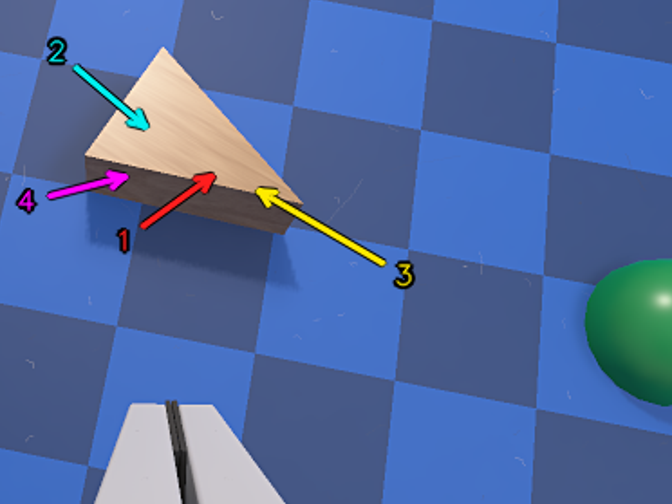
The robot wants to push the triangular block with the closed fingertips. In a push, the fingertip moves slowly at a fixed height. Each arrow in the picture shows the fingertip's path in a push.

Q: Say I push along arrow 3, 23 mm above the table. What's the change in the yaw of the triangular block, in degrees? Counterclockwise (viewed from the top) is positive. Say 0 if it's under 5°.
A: 0

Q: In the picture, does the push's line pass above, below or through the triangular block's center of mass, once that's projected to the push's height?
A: Through it

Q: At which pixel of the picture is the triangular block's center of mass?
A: [178, 153]

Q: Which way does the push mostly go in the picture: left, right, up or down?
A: left

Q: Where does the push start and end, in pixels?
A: From [382, 263] to [259, 191]
